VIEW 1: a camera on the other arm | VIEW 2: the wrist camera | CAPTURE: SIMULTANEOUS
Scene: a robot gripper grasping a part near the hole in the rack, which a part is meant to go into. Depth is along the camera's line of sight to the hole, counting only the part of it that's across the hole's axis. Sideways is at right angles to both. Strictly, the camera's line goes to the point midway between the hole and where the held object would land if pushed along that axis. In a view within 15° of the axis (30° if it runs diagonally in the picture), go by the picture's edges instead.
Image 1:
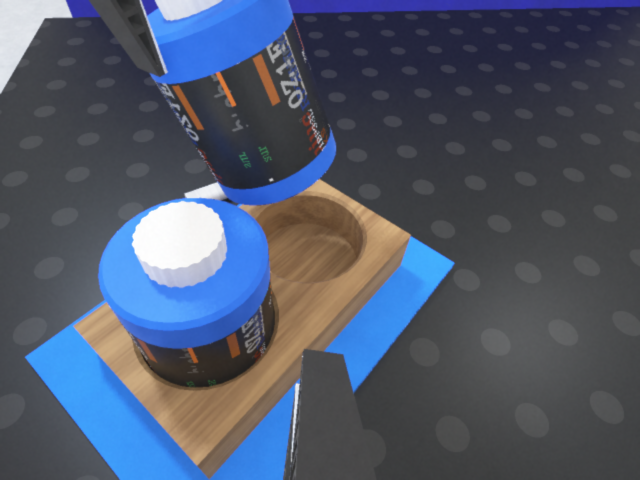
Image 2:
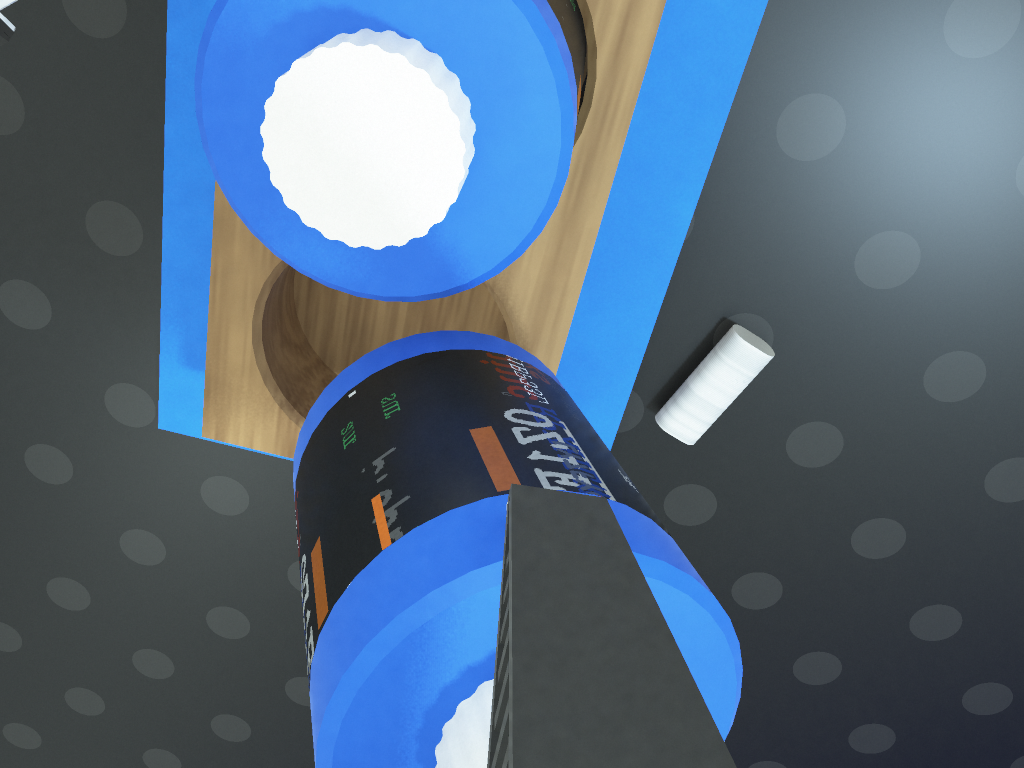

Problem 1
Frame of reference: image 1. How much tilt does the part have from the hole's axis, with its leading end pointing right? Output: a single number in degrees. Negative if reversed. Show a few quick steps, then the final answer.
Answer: Leading end at [278, 165]
50 mm back along its center line: [238, 78]
If it were straight, that would be at [275, 78]
The difference has a component of 38.8 px left
At about 2.26 px/mm, that's 38.8 / 2.26 = 17.2 mm
Its rear end leans asin(17.2 / 50) = 20° that way, so its leading end points right
=> +20
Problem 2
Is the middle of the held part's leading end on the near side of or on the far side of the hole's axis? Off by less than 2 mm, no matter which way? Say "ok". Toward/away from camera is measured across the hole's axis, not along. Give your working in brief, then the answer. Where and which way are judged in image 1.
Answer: Image 1: leading end at [278, 165], hole at [307, 232]
Image 2: leading end at [440, 460], hole at [384, 355]
Let g be the gap along the axis, d the offset away from image 1's camera, and s the offset to the right in image 1
s ≈ -15.8 mm
In image 1 it looks 35.2 mm out along the axis: 0.64 g + 0.76 d + 0.04 s = 35.2
In image 2 it looks 21.1 mm across the axis (right is positive): 0.82 d - 0.58 s = 21.1
Solving: g = 38.7 mm, d = 14.6 mm
=> Far side
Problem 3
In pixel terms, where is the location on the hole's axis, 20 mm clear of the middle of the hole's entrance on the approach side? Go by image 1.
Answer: [308, 209]
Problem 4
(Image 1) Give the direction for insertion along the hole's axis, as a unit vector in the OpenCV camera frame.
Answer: [-0.05, 0.63, 0.77]
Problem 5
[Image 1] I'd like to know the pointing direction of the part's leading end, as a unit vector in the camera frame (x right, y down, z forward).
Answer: [0.30, 0.66, 0.68]
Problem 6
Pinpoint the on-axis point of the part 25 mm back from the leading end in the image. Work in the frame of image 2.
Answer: [462, 521]
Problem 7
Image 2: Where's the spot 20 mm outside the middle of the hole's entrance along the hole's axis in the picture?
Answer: [366, 395]
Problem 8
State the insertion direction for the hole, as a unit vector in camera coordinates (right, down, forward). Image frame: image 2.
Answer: [0.10, -0.51, 0.86]
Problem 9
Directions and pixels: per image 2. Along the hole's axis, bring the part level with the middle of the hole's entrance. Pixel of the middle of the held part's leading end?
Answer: [464, 376]
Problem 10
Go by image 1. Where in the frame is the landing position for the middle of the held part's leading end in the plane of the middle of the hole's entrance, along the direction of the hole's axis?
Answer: [280, 214]
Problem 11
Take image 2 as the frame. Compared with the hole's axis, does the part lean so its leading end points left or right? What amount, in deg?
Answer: Left, 17°
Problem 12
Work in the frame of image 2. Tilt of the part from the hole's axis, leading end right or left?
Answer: Left
